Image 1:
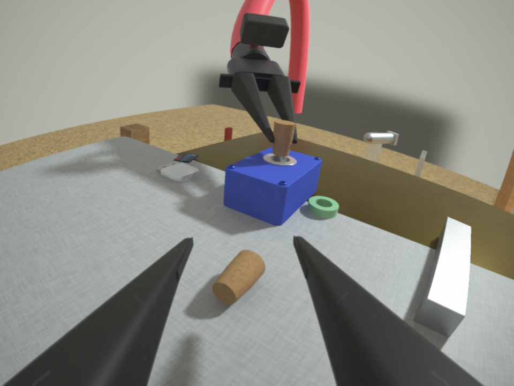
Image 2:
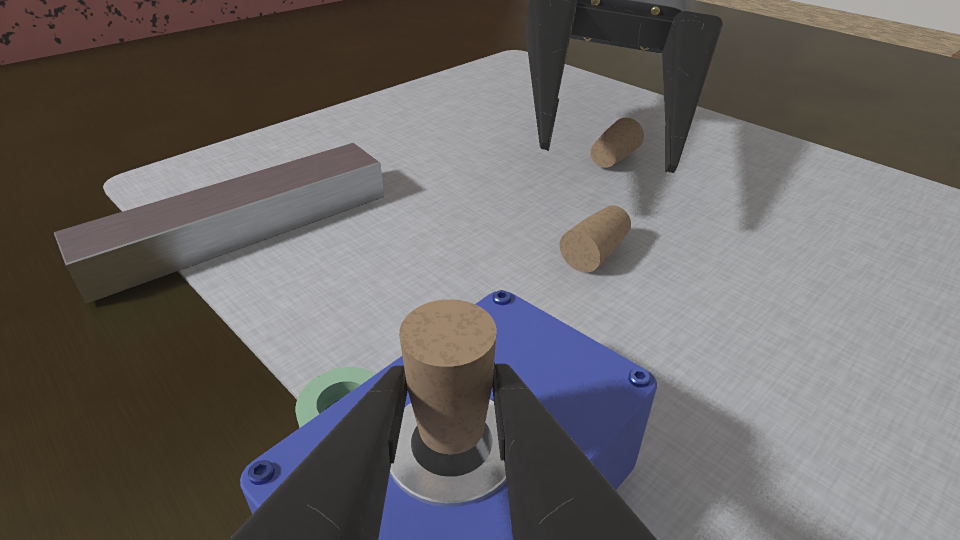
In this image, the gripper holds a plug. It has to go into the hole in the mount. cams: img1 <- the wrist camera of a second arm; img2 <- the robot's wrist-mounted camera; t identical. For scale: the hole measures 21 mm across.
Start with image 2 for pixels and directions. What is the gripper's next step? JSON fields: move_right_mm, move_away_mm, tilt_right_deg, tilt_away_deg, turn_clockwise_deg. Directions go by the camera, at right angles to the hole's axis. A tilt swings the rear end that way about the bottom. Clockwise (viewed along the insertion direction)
{"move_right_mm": -0.1, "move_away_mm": -0.3, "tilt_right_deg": 0, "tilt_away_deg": 0, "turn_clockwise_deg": 0}
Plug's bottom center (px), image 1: [280, 154]
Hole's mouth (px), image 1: [280, 158]
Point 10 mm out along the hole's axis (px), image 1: [281, 149]
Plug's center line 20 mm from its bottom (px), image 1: [283, 135]
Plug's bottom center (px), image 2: [451, 426]
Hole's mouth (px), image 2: [451, 440]
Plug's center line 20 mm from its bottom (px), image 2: [449, 372]
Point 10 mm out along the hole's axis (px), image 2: [450, 415]
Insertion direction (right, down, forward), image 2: [0.00, 0.79, 0.61]
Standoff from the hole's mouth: 5.3 mm
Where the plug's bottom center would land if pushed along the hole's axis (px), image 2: [452, 439]
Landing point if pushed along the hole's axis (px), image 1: [280, 158]
